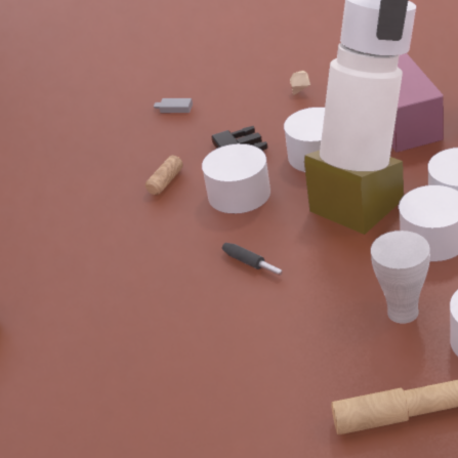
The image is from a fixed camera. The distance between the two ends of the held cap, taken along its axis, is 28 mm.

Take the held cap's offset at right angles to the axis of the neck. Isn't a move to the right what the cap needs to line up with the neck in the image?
No
